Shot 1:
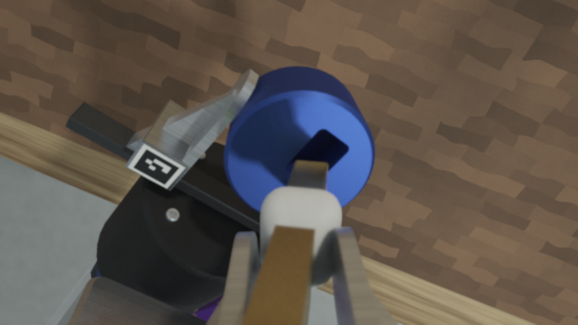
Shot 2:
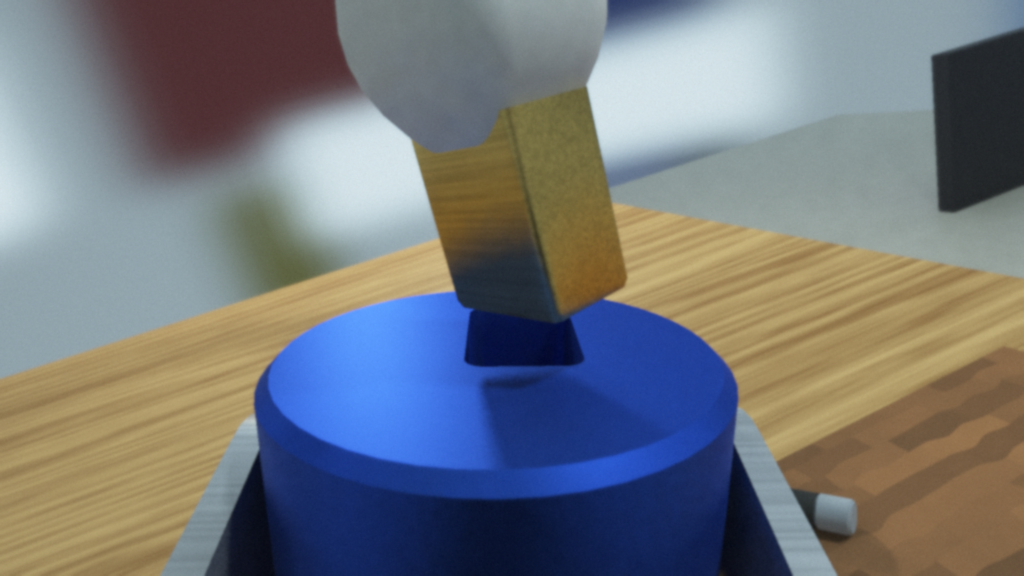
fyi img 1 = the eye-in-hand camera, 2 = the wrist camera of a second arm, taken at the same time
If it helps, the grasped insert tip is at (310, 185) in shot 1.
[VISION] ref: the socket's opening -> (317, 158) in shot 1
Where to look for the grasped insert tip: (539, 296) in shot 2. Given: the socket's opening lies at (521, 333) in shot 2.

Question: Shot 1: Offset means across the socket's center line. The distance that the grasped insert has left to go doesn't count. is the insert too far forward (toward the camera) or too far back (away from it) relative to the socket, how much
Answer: too far back, 4.8 mm

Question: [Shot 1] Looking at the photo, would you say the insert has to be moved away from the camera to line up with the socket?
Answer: No

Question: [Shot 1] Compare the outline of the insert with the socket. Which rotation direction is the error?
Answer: Counterclockwise

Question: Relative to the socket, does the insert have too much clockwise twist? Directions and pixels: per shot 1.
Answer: No.

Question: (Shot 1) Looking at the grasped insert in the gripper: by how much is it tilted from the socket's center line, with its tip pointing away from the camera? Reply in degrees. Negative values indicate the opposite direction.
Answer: 11

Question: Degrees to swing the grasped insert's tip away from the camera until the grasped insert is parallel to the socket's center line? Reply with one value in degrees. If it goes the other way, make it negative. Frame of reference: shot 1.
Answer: -11

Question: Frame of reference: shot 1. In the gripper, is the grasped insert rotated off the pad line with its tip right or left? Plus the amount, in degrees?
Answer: 9° right

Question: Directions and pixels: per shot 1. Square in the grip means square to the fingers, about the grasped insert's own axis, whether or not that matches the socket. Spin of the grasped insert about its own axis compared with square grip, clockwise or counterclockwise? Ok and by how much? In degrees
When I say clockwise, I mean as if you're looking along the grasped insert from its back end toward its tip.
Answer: 4° clockwise

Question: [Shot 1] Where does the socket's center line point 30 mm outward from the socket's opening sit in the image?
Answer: (332, 227)

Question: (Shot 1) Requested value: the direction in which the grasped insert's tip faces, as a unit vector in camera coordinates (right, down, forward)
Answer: [0.14, -0.38, 0.91]

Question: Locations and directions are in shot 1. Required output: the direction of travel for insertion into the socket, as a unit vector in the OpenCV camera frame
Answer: [-0.05, -0.52, 0.85]

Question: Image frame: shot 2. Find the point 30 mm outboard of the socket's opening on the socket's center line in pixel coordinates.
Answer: (522, 28)

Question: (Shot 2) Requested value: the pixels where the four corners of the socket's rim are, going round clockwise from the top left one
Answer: (470, 308), (566, 307), (587, 365), (462, 367)

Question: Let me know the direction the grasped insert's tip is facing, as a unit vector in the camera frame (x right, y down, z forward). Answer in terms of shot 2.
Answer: [0.25, 0.93, 0.27]

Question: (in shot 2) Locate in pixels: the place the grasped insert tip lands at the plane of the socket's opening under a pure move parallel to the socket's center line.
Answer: (539, 353)

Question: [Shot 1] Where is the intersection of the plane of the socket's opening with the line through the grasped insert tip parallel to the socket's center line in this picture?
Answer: (308, 173)

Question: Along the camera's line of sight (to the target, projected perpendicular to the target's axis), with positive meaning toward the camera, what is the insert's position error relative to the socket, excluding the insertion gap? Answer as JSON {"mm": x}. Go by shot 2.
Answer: {"mm": 5.5}

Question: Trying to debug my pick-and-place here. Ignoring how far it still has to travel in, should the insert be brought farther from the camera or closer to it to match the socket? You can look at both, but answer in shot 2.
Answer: Farther

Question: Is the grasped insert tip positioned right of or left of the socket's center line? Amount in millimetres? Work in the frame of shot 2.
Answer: 1.8 mm right

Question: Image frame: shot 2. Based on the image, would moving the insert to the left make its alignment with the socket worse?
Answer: No
